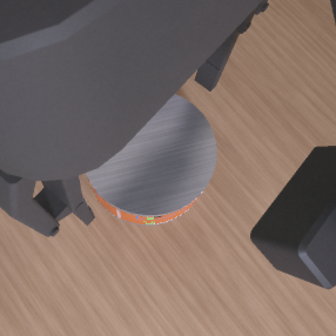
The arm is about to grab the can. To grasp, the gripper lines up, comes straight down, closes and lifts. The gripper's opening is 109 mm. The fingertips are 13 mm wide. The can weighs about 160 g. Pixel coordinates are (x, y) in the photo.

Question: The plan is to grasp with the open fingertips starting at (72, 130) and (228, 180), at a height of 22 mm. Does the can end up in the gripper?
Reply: Yes.
